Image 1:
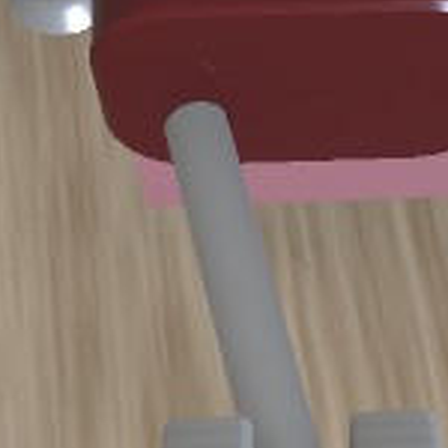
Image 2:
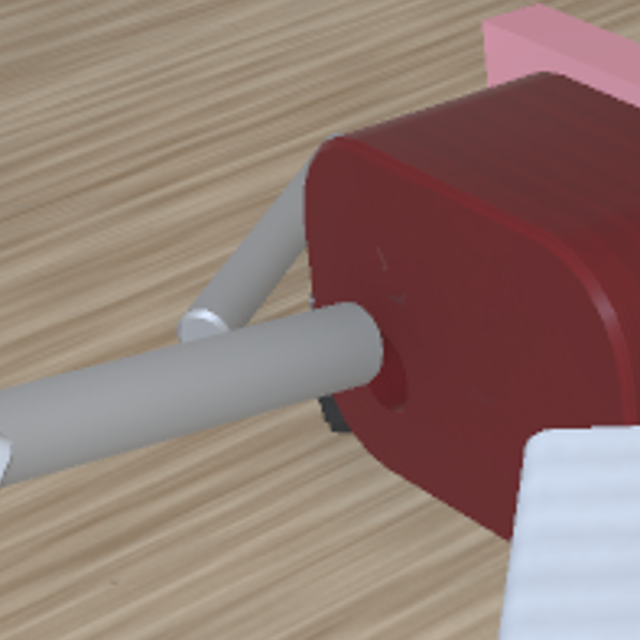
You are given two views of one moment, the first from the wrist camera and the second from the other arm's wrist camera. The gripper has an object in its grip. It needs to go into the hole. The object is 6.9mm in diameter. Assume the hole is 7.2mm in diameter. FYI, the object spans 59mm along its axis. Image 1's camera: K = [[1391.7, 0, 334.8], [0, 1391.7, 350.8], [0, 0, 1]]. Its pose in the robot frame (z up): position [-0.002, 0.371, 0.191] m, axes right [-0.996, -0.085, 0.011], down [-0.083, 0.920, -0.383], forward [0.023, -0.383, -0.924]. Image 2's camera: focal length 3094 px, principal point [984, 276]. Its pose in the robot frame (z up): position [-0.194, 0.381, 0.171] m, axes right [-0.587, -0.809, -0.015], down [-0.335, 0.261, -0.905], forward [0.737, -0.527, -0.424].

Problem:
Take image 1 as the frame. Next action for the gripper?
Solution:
Tilt the object's back end 11° to the left and 12° away from the viewer, pivoting on its leading end. Shift the object 0.001 m to the right and 0.003 m away from the viewer. Then guide it straight in.

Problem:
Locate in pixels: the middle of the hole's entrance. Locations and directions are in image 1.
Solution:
[199, 121]

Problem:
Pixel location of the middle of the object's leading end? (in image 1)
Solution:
[194, 120]

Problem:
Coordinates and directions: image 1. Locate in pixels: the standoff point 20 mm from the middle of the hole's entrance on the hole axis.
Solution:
[201, 284]

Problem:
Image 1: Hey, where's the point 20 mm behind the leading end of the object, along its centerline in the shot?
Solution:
[232, 262]

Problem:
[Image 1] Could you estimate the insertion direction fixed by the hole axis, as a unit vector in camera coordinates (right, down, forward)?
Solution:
[-0.04, -0.92, 0.38]

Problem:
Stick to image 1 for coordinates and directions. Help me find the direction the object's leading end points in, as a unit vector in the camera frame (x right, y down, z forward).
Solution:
[-0.25, -0.81, 0.54]

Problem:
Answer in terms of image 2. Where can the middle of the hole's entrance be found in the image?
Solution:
[383, 370]

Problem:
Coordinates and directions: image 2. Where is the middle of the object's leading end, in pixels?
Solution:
[358, 341]

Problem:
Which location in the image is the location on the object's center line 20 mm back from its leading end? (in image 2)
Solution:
[166, 393]

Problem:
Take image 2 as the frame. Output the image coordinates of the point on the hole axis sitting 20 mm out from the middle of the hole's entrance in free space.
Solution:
[165, 452]

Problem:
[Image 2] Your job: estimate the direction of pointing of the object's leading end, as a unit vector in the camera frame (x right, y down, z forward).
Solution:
[0.56, -0.18, 0.81]

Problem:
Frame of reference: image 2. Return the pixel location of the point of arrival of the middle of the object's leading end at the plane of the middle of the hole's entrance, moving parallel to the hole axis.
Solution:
[377, 335]

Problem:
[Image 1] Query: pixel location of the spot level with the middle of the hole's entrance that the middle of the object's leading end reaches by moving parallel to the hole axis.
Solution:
[194, 106]
